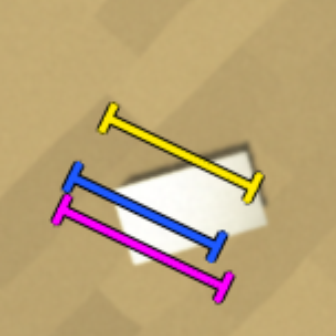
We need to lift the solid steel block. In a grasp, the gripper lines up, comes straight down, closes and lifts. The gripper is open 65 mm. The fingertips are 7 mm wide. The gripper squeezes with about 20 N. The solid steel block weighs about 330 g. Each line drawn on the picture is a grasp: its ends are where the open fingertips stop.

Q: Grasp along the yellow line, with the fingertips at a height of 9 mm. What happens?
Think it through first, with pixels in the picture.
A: Open fingertips: [108, 118] and [253, 187]
Way in: a finger hits the solid steel block at [256, 204].
Answer: A finger hits the solid steel block on the way in.
